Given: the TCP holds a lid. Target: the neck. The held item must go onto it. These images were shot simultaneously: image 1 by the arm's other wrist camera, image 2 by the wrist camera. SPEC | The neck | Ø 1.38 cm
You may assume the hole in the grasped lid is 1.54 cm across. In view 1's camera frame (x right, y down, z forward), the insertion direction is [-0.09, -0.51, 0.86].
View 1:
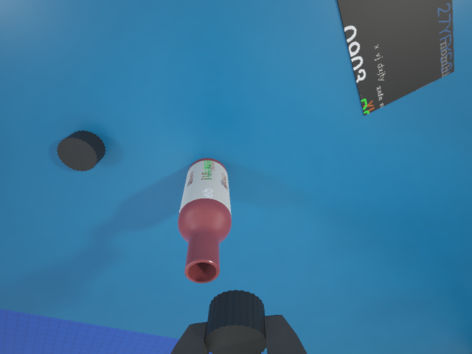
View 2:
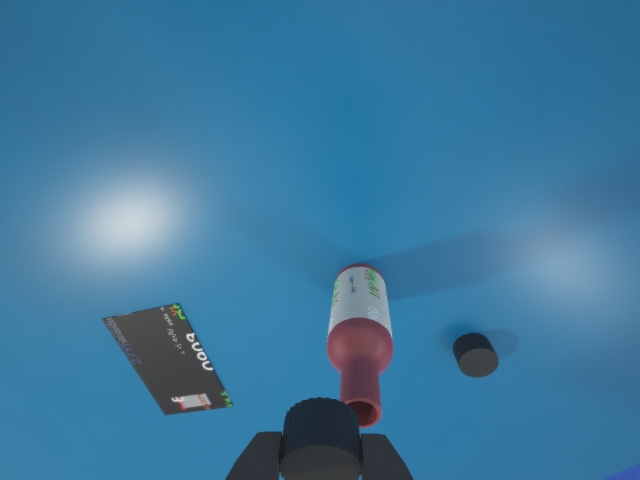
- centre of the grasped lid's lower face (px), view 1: (236, 308)
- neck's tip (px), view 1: (202, 272)
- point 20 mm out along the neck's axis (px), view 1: (199, 323)
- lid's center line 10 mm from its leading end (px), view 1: (236, 335)
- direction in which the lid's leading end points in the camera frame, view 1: [0.01, -0.47, 0.88]
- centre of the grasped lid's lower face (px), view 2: (321, 421)
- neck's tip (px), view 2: (359, 413)
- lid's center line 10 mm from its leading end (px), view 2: (320, 459)
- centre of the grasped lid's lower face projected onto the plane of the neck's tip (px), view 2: (325, 388)
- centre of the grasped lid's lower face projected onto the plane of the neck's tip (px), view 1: (234, 282)

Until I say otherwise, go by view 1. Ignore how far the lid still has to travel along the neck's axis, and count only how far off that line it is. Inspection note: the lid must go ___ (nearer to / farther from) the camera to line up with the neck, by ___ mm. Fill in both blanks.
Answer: Nearer to, 6.9 mm

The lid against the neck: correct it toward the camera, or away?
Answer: toward the camera

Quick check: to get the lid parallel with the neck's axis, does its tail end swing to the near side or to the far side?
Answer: far side

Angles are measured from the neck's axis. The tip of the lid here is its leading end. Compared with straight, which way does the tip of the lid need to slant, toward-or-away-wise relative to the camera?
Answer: Toward the camera

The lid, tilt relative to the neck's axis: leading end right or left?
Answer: right

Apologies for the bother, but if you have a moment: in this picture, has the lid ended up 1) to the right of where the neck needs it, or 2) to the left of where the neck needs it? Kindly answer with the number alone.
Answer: 1
